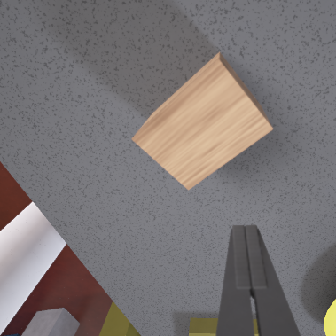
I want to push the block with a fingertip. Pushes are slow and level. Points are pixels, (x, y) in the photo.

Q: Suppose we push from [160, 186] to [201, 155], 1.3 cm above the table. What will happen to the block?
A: It slides, and turns counterclockwise by about 15° (seen from above).
